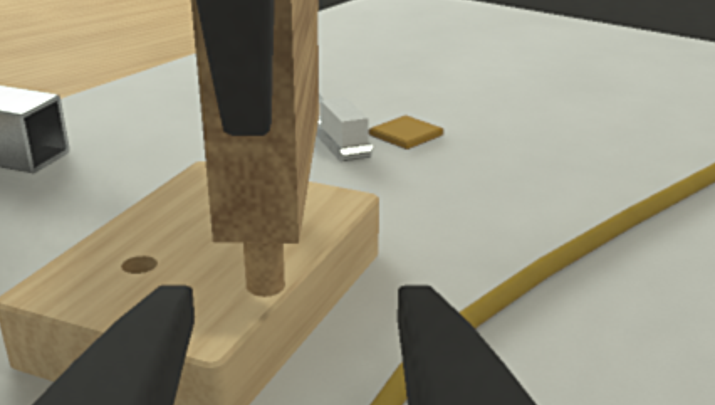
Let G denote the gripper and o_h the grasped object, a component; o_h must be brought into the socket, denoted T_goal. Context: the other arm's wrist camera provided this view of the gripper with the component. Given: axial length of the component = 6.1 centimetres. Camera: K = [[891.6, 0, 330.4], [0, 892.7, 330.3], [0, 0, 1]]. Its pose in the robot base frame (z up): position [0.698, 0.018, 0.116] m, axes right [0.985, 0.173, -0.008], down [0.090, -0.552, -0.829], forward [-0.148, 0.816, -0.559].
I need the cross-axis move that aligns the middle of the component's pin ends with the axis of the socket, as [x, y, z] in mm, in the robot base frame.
[-24.1, 14.0, 0.0]
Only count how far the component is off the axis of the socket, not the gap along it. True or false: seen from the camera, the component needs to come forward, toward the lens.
False
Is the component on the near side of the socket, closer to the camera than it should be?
Yes
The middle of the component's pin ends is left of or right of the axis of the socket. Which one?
Right
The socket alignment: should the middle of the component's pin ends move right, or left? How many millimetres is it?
Left, 18.9 mm
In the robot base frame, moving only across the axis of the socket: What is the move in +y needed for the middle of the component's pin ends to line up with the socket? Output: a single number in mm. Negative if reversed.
14.0
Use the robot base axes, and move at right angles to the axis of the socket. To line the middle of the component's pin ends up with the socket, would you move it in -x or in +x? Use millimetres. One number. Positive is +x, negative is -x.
-24.1
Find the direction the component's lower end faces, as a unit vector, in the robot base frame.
[0.00, 0.00, -1.00]
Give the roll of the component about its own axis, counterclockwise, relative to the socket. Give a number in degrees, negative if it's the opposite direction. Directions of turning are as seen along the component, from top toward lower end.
22
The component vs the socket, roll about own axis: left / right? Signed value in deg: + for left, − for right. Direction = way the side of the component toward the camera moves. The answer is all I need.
-22
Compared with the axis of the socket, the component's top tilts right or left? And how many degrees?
0 deg
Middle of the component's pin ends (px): (276, 235)
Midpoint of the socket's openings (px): (194, 222)
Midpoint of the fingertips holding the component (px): (266, 67)
